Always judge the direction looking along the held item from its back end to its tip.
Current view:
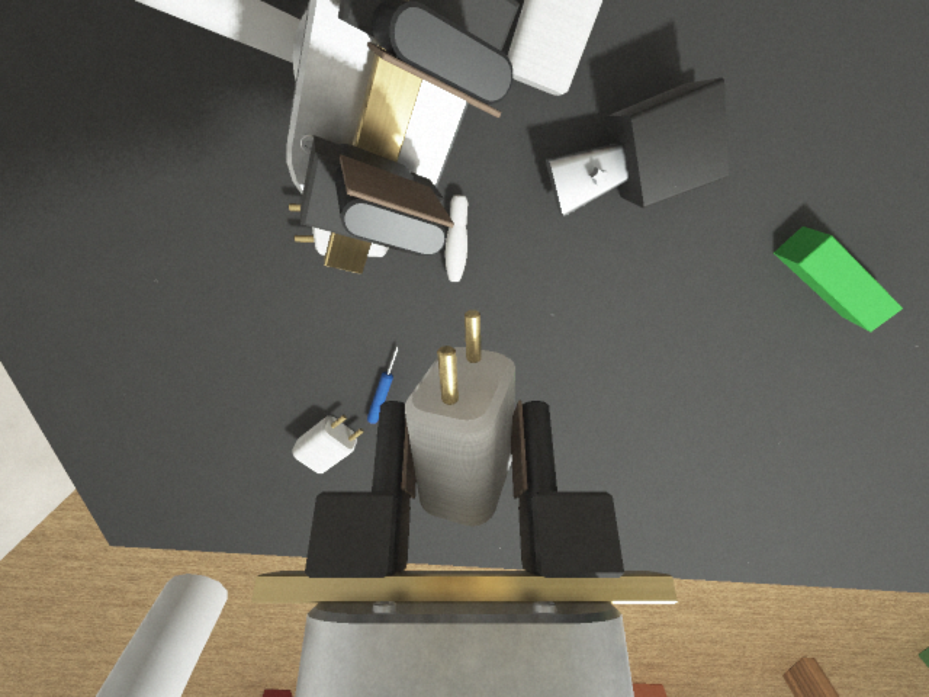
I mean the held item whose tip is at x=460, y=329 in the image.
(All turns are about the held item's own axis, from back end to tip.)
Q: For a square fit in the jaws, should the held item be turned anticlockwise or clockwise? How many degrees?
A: Clockwise, 19.7°
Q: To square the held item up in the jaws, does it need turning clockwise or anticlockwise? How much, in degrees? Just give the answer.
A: Clockwise, 19.7°
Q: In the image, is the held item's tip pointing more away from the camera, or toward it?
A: Toward
